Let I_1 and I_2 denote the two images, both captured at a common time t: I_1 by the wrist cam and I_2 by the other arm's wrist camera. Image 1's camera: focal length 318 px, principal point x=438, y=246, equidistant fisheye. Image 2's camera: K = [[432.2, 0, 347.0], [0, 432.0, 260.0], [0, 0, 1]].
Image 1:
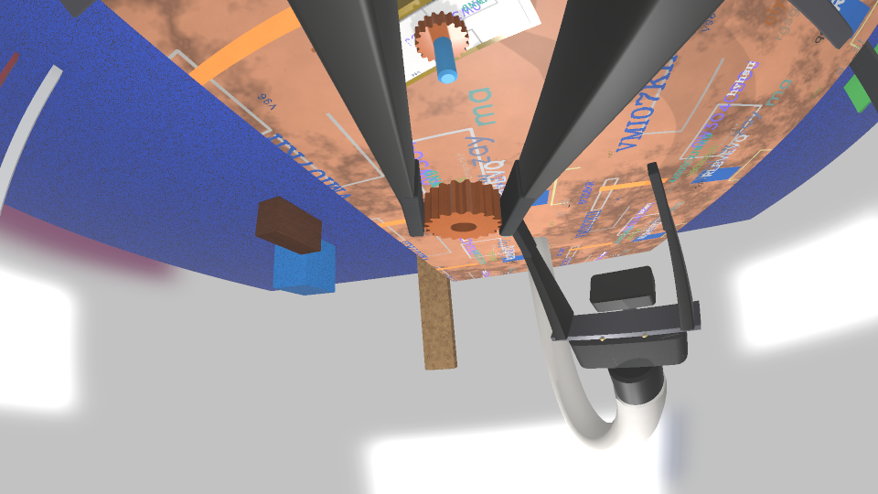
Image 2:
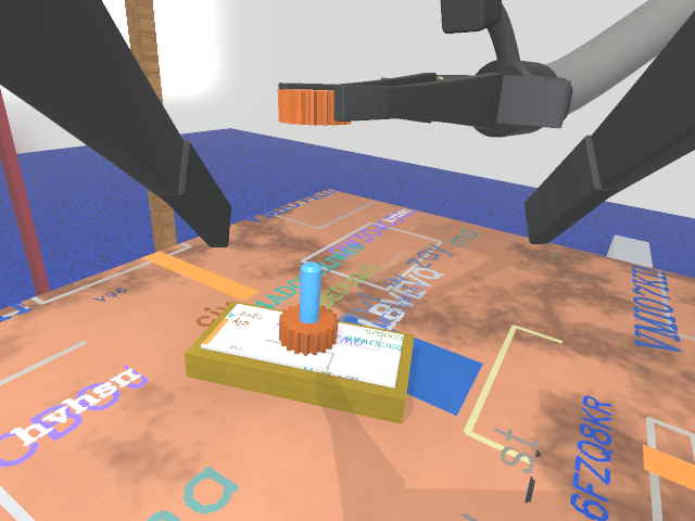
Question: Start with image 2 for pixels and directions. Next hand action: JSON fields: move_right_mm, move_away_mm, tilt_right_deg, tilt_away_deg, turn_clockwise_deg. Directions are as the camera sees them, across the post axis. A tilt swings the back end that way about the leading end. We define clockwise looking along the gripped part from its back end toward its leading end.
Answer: {"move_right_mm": 1.2, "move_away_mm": 0.3, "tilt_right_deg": 3, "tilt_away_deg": -3, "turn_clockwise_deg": 0}
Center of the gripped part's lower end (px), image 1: x=462, y=197
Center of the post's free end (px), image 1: x=447, y=78
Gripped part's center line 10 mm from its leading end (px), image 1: x=463, y=220
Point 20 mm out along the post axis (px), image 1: x=452, y=106
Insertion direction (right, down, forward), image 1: [-0.08, -0.95, 0.29]
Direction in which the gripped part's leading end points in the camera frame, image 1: [-0.01, -0.96, 0.29]
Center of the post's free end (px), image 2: x=311, y=264
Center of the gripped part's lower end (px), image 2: x=315, y=122
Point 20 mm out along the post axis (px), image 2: x=313, y=227
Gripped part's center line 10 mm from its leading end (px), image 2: x=315, y=97
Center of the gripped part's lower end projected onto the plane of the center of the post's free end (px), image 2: x=309, y=264
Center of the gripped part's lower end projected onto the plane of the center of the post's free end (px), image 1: x=446, y=80
